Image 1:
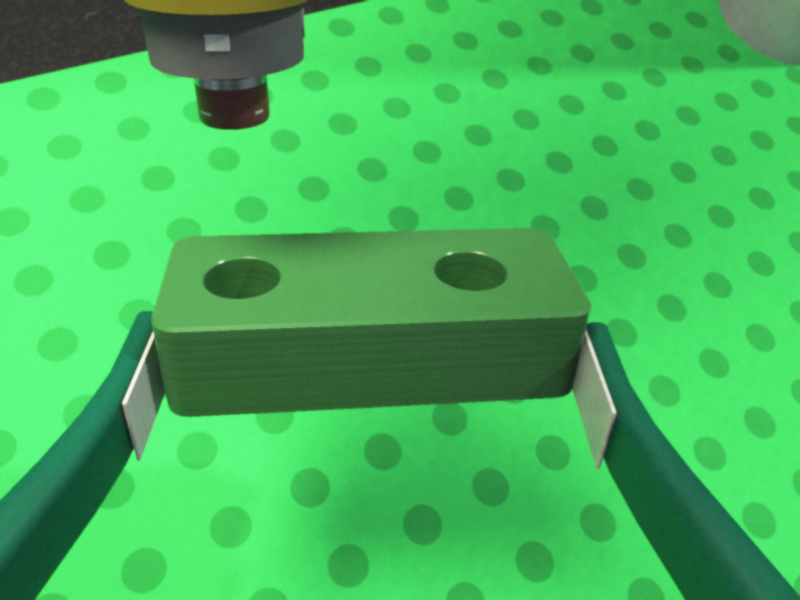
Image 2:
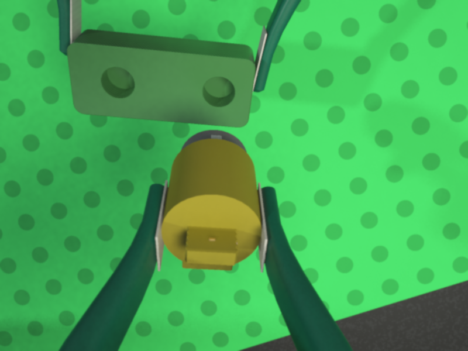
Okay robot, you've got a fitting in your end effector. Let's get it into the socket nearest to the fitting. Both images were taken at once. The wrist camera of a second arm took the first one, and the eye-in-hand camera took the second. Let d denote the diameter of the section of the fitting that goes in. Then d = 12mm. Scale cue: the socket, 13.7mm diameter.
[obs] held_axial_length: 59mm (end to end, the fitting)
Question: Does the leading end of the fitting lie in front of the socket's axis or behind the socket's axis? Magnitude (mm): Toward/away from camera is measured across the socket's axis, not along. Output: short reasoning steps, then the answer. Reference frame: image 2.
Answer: Image 2: leading end at (214,144), socket at (218,92)
Image 1: leading end at (235,118), socket at (242,276)
Let g be the gap along the axis, d the offset away from image 2's camera, and s the offset to the right in image 2
s ≈ -0.6 mm
In image 2 it looks 19.7 mm out along the axis: 0.4 g + 0.92 d = 19.7
In image 1 it looks 27.3 mm out along the axis: 0.85 g + 0.53 d + 0.05 s = 27.3
Solving: g = 25.8 mm, d = 10.2 mm
Answer: Behind, 10.2 mm
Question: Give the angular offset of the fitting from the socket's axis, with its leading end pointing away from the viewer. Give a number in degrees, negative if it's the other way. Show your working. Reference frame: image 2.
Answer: Leading end at (214,144)
50 mm back along its center line: (211,234)
If it were straight, that would be at (208,232)
The difference has a component of 2.0 px away from the viewer
At about 2.57 px/mm, that's 2.0 / 2.57 = 0.8 mm
Its tail end leans asin(0.8 / 50) = 1° that way, so its leading end points toward the viewer
Answer: -1
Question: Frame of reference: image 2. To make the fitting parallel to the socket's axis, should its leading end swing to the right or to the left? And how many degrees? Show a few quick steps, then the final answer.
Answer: Leading end at (214,144)
50 mm back along its center line: (211,234)
If it were straight, that would be at (208,232)
The difference has a component of 3.3 px to the right
At about 3.46 px/mm, that's 3.3 / 3.46 = 1.0 mm
Its tail end leans asin(1.0 / 50) = 1° that way, so its leading end points to the left
Answer: Right, 1°
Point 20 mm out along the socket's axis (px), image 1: (231,174)
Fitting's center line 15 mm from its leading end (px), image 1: (224,27)
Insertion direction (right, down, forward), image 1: [-0.04, 0.82, 0.56]
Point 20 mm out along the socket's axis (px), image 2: (217,113)
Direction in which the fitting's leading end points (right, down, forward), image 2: [-0.02, -0.58, 0.81]
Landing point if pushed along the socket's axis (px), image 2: (216,114)
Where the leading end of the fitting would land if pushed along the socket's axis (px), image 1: (247,248)
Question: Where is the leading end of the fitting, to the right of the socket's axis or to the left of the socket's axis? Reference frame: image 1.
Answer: Right
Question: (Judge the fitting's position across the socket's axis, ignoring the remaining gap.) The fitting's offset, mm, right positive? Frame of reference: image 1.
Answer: 1.5 mm
